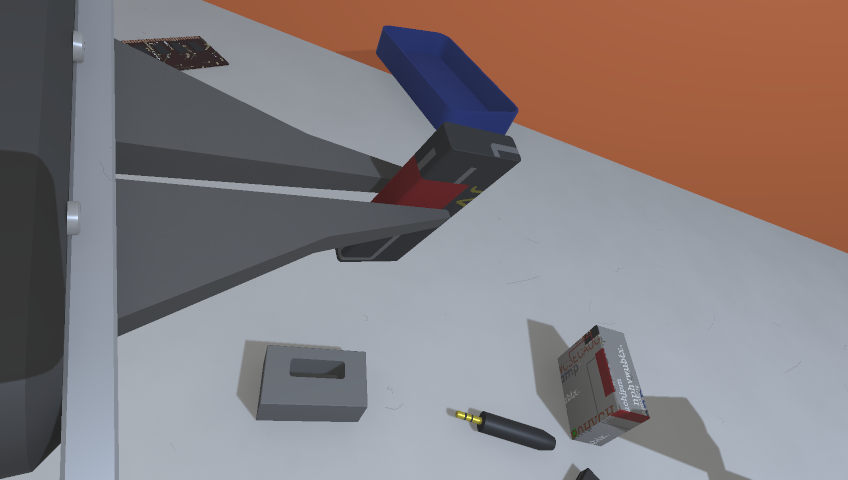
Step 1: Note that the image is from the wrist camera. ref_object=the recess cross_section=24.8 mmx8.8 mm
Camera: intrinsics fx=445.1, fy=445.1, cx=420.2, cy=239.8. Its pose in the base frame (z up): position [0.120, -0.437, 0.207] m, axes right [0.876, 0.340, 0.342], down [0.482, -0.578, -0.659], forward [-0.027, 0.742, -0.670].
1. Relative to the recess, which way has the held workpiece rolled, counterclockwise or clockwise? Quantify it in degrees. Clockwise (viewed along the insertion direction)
counterclockwise, 17°
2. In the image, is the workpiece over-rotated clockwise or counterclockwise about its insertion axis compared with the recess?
counterclockwise
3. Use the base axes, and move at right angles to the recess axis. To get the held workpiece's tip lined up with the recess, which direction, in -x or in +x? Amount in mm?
+x, 0.4 mm
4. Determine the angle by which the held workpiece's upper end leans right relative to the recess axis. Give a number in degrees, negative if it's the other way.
+15
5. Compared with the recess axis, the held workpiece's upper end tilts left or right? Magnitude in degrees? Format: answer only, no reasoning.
right, 15°
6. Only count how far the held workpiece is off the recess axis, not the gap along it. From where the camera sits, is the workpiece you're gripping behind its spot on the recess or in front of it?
Behind
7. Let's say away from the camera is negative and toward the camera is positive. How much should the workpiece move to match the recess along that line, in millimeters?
+5.0 mm
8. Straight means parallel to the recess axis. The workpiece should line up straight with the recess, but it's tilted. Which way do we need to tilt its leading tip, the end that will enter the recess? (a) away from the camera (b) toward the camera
b
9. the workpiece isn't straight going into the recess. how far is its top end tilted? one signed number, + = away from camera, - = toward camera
-8°
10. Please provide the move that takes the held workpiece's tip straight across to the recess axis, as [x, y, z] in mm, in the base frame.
[0.4, -5.0, 0.0]
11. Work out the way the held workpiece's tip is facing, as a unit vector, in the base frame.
[-0.28, 0.09, -0.95]
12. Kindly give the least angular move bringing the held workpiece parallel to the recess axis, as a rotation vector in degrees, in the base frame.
[-5, -17, 0]
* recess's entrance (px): (318, 368)
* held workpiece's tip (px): (367, 251)
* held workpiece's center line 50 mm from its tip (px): (454, 170)
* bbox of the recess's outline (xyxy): [289, 357, 345, 379]
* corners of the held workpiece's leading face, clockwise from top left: (332, 239), (393, 240), (398, 261), (337, 262)
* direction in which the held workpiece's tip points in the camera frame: [-0.55, 0.44, 0.71]
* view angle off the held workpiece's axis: 39°
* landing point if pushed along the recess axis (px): (322, 359)
